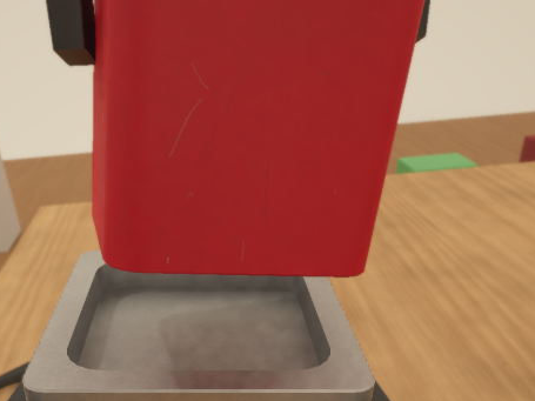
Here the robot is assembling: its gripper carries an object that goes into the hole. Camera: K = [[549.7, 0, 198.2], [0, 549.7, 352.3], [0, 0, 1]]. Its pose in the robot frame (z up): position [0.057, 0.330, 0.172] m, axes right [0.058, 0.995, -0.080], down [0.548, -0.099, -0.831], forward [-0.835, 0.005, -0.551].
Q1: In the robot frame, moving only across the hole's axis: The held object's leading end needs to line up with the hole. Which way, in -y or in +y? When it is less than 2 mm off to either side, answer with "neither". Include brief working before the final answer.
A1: Move right ≈ -3.0 mm, along [0.07, 0.99, -0.08]
Move away from the camera ≈ -0.1 mm, along [-1.00, 0.07, -0.02]
y: -3.0 × 0.99 + -0.1 × 0.07 = -3.0 mm
=> -y

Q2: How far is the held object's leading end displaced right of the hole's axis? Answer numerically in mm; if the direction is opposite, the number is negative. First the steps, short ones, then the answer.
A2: Leading end at [214, 240], hole at [198, 304]
Gap along the axis ≈ 13.8 mm
Pushed straight in, it lands at [213, 304]
Its miss has a component of 14.7 px right
Scale that way ≈ 4.85 px/mm
Offset = 14.7 / 4.85 = 3.0 mm
=> 3.0

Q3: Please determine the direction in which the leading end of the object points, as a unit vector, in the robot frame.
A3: [0.14, -0.18, -0.97]

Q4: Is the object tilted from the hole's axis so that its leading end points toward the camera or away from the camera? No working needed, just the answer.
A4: Toward

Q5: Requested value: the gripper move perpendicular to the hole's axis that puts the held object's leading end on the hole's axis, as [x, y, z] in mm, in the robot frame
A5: [-0.1, -3.0, 0.2]

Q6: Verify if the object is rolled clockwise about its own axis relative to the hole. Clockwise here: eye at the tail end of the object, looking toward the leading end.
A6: No

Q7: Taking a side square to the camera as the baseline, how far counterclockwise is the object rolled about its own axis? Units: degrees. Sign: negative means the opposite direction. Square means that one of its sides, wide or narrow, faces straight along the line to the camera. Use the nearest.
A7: 16

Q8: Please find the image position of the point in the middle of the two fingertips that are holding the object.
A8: [236, 52]

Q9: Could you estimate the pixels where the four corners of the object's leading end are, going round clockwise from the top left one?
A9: [90, 211], [281, 220], [376, 278], [105, 273]

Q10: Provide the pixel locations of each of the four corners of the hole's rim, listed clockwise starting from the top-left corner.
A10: [100, 258], [296, 258], [338, 370], [58, 370]

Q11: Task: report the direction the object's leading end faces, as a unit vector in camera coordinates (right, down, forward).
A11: [-0.09, 0.90, 0.42]
